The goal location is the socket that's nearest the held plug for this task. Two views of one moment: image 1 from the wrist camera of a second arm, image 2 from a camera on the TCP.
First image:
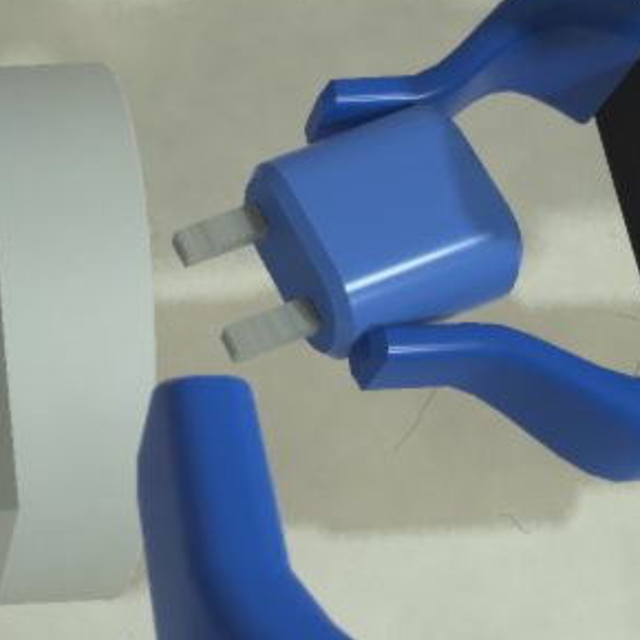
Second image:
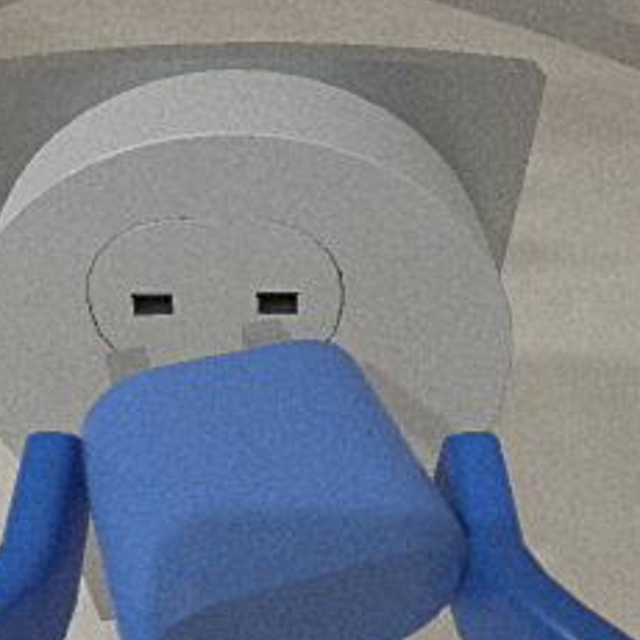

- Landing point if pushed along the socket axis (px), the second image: (199,283)

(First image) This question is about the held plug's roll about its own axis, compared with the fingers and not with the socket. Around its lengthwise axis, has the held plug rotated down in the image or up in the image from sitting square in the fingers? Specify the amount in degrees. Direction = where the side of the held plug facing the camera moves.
Down, 1°
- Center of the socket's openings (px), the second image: (214,303)

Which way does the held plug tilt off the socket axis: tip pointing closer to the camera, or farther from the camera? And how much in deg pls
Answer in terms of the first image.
Closer, 4°

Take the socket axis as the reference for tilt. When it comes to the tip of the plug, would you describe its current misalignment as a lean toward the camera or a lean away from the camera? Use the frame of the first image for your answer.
Toward

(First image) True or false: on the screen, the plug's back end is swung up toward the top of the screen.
True
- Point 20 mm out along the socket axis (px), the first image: (218,296)

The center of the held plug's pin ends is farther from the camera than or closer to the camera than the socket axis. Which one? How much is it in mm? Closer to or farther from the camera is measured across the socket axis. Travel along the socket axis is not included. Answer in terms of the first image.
Closer, 5.2 mm

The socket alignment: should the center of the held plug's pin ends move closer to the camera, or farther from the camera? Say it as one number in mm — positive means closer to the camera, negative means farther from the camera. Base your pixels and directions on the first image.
-5.2
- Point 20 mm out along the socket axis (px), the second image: (209,383)
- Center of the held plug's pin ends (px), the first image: (202,297)

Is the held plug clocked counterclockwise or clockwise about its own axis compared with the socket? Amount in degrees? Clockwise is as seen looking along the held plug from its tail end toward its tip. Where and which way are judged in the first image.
0°
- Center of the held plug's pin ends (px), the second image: (193,342)
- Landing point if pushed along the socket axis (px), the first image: (121,301)
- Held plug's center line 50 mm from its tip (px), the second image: (297,597)
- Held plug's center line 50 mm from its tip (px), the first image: (445,206)
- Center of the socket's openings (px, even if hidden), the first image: (115,301)
